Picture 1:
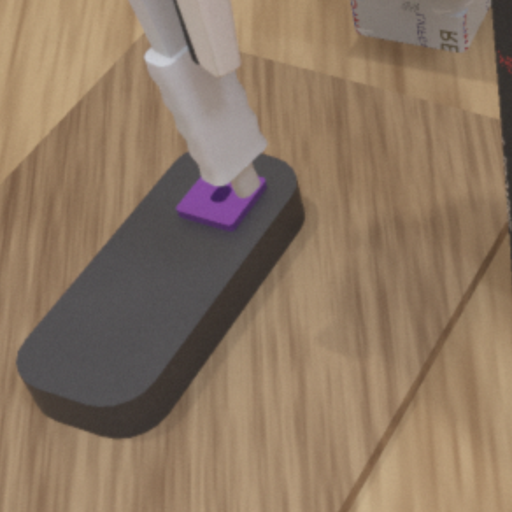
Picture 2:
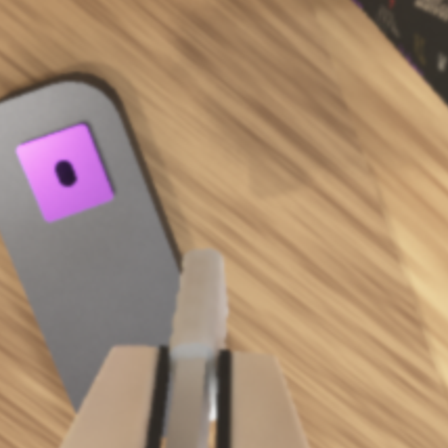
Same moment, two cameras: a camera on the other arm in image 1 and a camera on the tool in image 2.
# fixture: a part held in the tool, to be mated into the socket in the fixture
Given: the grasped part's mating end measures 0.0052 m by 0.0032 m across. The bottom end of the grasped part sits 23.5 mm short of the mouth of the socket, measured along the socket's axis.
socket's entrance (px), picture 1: (221, 193)
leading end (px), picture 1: (248, 188)
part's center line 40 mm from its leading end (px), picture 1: (163, 7)
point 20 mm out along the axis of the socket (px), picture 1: (198, 118)
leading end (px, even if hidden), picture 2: (207, 264)
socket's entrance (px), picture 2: (65, 173)
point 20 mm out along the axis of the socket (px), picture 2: (49, 207)
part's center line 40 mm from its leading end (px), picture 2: (191, 413)
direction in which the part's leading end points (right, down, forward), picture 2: [-0.01, -0.29, 0.96]
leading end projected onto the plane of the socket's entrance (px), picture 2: (207, 218)
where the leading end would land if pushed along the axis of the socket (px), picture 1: (272, 277)
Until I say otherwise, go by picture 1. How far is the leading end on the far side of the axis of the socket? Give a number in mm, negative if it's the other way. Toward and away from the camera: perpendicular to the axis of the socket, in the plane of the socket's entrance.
-27
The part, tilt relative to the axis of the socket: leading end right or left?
right
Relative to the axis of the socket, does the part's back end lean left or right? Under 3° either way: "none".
left
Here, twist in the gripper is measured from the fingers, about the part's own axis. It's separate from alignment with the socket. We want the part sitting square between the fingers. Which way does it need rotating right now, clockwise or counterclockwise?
It needs rotating clockwise, by 8.9°.
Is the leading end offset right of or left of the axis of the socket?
right
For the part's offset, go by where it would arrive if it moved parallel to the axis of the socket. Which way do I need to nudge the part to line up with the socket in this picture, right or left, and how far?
Left, 5 mm
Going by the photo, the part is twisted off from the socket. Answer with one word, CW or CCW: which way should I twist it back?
CCW
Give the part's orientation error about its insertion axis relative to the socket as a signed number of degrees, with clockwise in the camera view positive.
14.8°
